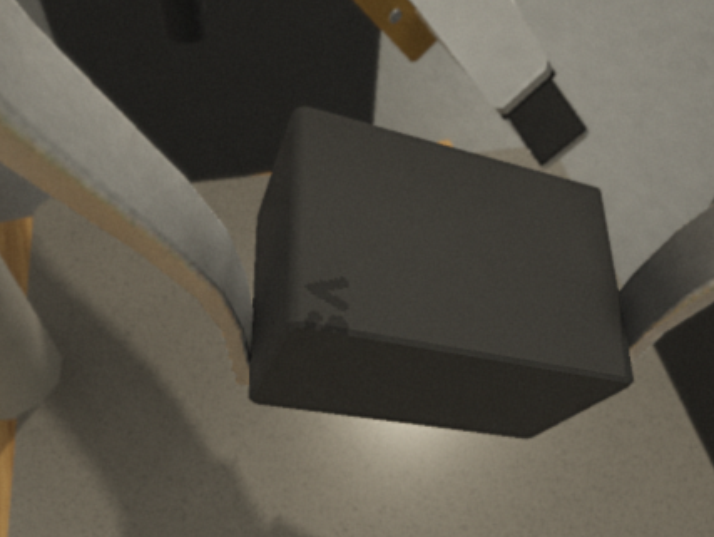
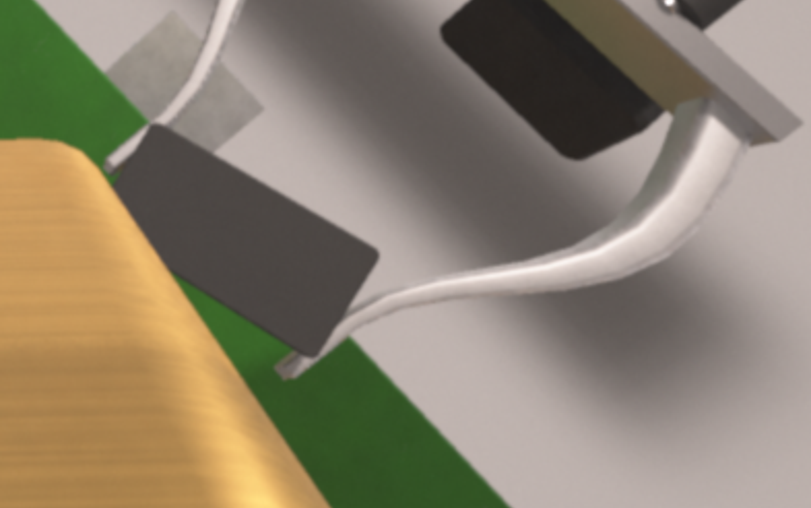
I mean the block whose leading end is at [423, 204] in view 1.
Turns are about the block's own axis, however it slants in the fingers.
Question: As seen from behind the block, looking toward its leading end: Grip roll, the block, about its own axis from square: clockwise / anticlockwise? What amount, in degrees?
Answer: 18° clockwise
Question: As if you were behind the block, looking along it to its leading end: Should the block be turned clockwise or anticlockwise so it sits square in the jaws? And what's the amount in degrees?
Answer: 18° anticlockwise
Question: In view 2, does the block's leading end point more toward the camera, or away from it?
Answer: toward
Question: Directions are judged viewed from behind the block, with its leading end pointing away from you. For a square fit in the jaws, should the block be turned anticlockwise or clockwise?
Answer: anticlockwise
